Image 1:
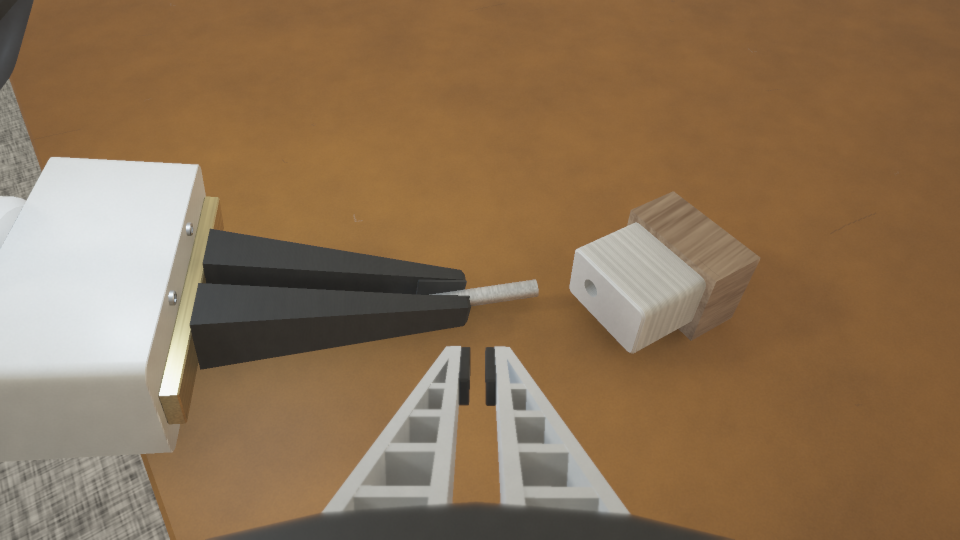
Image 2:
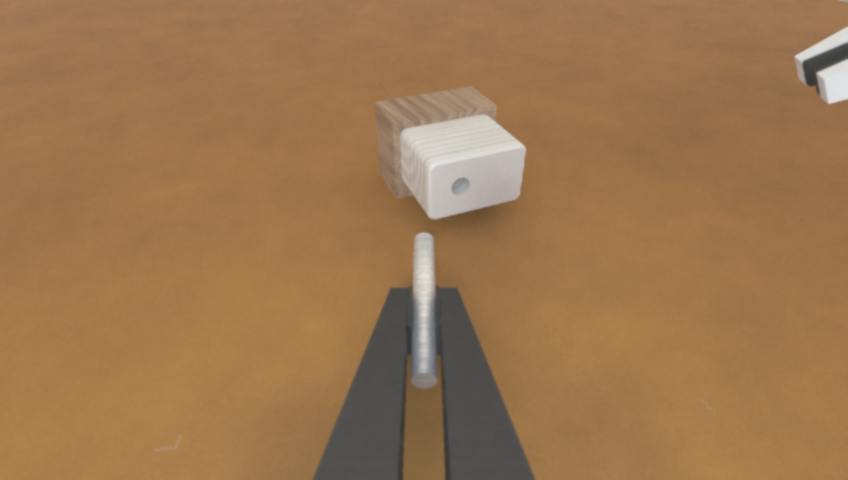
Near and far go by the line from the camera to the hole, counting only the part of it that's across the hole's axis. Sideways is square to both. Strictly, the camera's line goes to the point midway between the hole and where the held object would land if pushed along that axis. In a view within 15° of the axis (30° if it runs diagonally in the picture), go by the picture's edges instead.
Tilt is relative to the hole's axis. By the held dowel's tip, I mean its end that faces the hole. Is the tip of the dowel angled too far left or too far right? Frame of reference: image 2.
Too far right
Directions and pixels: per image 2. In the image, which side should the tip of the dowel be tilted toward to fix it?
Left
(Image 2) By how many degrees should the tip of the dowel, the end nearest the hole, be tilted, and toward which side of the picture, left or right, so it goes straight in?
20° to the left
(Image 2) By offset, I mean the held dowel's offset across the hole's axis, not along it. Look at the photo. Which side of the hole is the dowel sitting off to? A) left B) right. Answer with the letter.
A
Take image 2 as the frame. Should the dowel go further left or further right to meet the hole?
right
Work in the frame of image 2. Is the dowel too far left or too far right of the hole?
left
